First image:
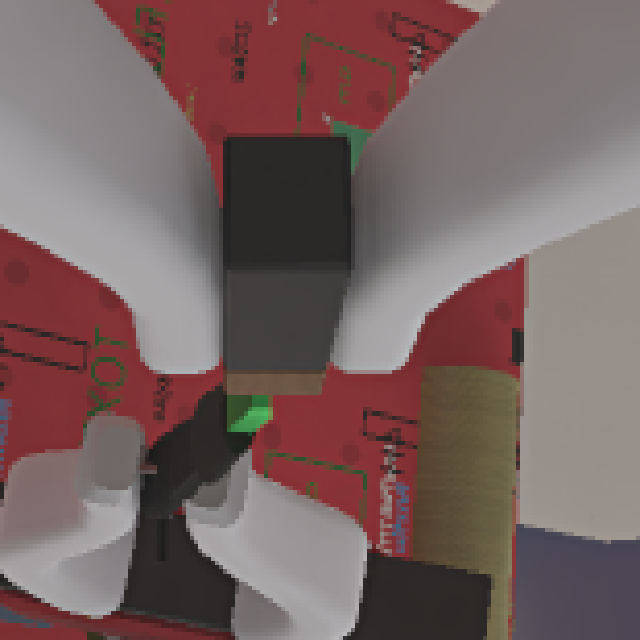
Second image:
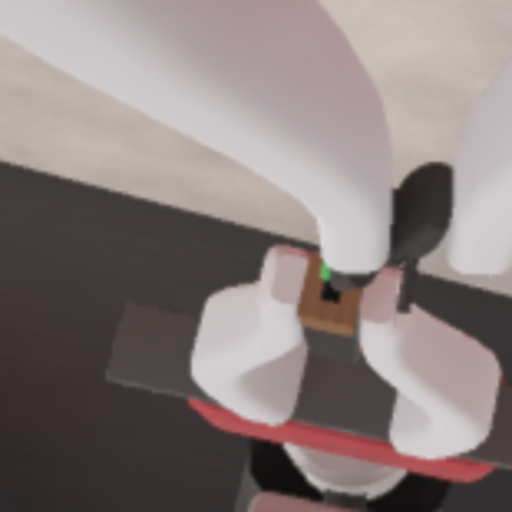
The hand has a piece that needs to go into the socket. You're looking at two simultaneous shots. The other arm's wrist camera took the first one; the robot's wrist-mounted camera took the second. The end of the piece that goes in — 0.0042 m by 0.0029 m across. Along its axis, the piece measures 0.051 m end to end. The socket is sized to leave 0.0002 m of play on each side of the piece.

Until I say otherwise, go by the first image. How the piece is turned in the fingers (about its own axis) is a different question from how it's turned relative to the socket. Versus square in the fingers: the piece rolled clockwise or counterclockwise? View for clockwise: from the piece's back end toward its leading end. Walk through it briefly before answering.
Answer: Across its leading end, its midline runs from [260, 409] to [261, 382]
Square in the fingers, that would run from [258, 408] to [263, 382]
So it's rolled about 9° clockwise
So: clockwise
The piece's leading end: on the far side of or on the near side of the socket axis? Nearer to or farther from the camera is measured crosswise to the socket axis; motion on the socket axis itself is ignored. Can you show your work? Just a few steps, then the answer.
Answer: The first image: leading end at [260, 395], socket at [272, 340]
The second image: leading end at [331, 266], socket at [332, 288]
Let g be the gap along the axis, d the offset away from the first image's camera, and s the offset to the right in the first image
s ≈ -0.6 mm
In the first image it looks 6.0 mm out along the axis: 0.27 g - 0.96 d - 0.01 s = 6.0
In the second image it looks 3.1 mm out along the axis: 0.21 g + 0.94 d + 0.25 s = 3.1
Solving: g = 19.2 mm, d = -0.8 mm
So: near side
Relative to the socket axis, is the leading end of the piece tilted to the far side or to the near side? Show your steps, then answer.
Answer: Leading end at [260, 395]
50 mm back along its center line: [152, 486]
If it were straight, that would be at [252, 480]
The difference has a component of 19.5 px to the near side
At about 7.33 px/mm, that's 19.5 / 7.33 = 2.7 mm
Its back end leans asin(2.7 / 50) = 3° that way, so its leading end points to the far side
So: far side
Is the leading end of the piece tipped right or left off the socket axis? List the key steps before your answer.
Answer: Leading end at [260, 395]
50 mm back along its center line: [152, 486]
If it were straight, that would be at [252, 480]
The difference has a component of 98.3 px left
At about 7.29 px/mm, that's 98.3 / 7.29 = 13.5 mm
Its back end leans asin(13.5 / 50) = 16° that way, so its leading end points right
So: right
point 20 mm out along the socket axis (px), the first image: [266, 390]
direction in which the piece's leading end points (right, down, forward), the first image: [0.29, -0.34, -0.89]
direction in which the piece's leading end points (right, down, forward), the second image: [-0.28, 0.21, 0.94]
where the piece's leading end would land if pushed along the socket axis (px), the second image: [335, 294]
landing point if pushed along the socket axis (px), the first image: [265, 348]
